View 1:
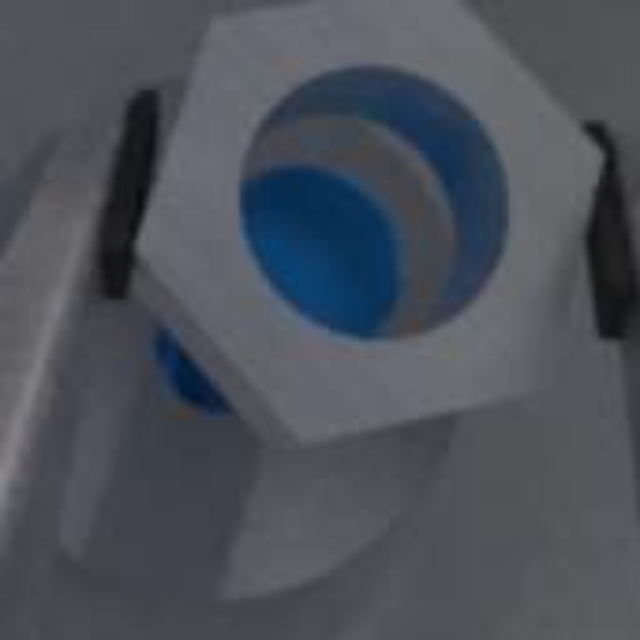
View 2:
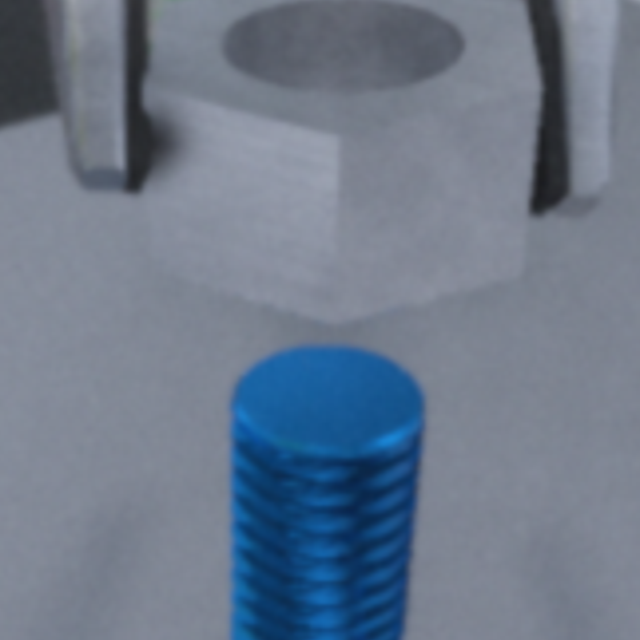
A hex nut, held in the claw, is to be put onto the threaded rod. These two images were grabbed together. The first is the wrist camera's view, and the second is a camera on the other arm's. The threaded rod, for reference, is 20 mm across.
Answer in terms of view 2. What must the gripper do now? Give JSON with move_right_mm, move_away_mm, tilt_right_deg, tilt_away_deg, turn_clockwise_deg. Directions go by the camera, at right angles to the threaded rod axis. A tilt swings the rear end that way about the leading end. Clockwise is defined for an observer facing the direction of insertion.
{"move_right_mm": 0.0, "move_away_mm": -0.1, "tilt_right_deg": 1, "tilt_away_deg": 0, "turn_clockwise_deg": 0}
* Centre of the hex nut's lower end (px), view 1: [335, 233]
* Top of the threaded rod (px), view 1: [304, 263]
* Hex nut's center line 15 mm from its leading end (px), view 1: [370, 204]
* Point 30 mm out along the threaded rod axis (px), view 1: [358, 209]
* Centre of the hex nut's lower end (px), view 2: [336, 223]
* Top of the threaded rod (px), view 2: [328, 393]
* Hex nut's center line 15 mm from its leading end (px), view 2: [341, 65]
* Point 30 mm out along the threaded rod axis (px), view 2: [343, 105]
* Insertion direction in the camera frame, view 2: [0.01, 0.75, 0.66]
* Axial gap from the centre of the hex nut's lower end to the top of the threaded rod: 18.5 mm
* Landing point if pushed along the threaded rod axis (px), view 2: [328, 393]
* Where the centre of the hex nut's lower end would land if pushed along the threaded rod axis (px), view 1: [304, 264]
